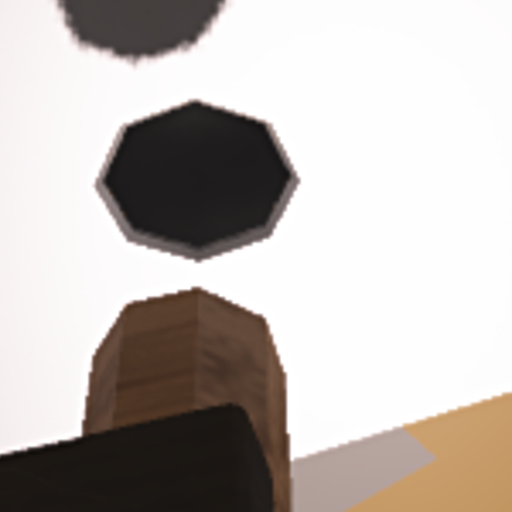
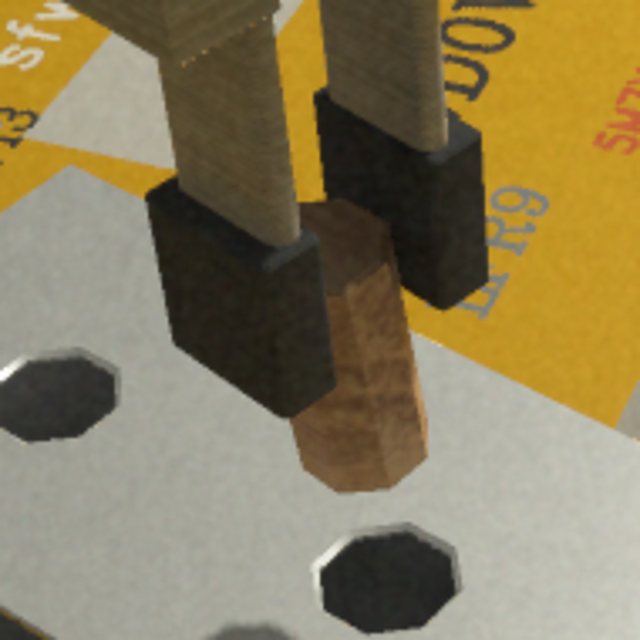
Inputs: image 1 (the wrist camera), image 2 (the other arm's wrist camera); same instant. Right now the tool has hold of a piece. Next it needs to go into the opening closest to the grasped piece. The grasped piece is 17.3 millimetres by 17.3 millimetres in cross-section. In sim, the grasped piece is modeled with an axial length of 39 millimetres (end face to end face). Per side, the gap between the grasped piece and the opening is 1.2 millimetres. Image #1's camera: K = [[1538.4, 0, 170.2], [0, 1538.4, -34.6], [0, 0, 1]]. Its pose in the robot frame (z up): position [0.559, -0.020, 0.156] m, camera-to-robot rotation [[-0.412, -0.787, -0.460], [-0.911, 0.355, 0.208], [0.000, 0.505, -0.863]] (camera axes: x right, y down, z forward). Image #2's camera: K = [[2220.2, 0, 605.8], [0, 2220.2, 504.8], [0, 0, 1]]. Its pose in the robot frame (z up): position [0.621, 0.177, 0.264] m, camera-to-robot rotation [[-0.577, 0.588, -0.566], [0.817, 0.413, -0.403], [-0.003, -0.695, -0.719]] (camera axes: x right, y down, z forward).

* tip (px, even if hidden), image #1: [189, 361]
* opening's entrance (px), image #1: [197, 183]
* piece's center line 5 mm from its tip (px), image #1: [187, 396]
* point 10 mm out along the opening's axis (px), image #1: [198, 241]
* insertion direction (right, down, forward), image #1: [0.00, -0.50, 0.86]
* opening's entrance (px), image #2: [387, 577]
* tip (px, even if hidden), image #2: [366, 447]
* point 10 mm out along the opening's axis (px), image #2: [381, 531]
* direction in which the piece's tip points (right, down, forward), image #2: [0.07, 0.63, 0.78]
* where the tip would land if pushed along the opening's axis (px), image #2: [382, 586]
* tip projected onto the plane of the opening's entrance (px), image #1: [186, 173]
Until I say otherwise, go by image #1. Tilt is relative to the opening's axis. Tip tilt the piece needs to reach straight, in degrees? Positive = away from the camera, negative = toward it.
-6°
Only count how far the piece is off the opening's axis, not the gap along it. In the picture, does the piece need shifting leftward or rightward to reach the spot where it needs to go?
It needs shifting rightward.
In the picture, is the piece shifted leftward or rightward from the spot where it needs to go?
It's shifted leftward.
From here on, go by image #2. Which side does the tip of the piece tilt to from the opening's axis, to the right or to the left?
right
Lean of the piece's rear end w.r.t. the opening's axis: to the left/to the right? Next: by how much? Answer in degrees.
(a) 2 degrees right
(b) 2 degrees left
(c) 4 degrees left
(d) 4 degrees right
c
